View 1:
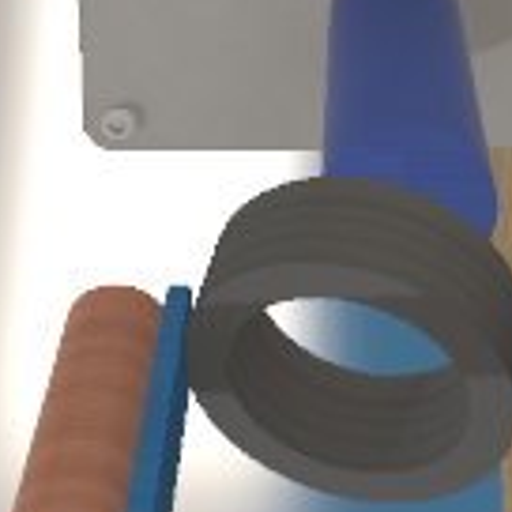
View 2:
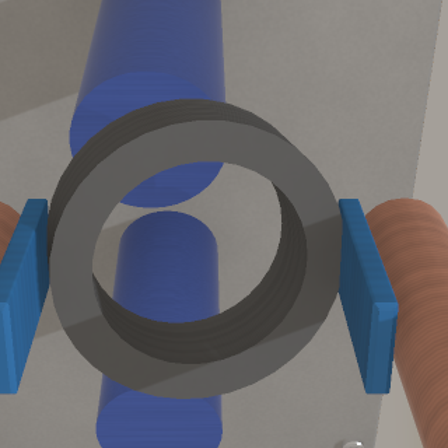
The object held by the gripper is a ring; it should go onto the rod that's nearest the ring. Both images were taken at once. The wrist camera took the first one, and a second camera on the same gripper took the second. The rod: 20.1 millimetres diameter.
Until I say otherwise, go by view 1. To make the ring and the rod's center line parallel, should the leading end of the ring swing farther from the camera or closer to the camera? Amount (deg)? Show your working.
Leading end at [366, 294]
10 mm back along its center line: [345, 391]
If it were straight, that would be at [367, 371]
The difference has a component of 23.5 px farther from the camera
At about 10.0 px/mm, that's 23.5 / 10.0 = 2.4 mm
Its back end leans asin(2.4 / 10) = 14° that way, so its leading end points closer to the camera
=> 14 deg farther
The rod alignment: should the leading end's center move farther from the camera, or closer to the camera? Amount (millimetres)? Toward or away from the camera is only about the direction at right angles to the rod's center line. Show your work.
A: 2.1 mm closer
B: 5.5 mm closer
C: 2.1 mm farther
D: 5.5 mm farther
View 1: leading end at [366, 294], rod at [408, 207]
View 2: leading end at [185, 232], rod at [148, 142]
Let g be the gap along the axis, d the offset away from view 1's camera, and s the offset to the right in view 1
s ≈ -4.8 mm
In view 1 it looks 7.4 mm out along the axis: 0.56 g + 0.83 d + 0.02 s = 7.4
In view 2 it looks 9.6 mm out along the axis: 0.51 g - 0.85 d + 0.14 s = 9.6
Solving: g = 16.6 mm, d = -2.1 mm
=> C
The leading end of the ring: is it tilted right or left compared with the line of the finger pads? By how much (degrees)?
11 deg right
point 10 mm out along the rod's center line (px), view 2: [144, 185]
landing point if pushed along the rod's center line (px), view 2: [187, 156]
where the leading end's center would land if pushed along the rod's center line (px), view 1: [365, 192]
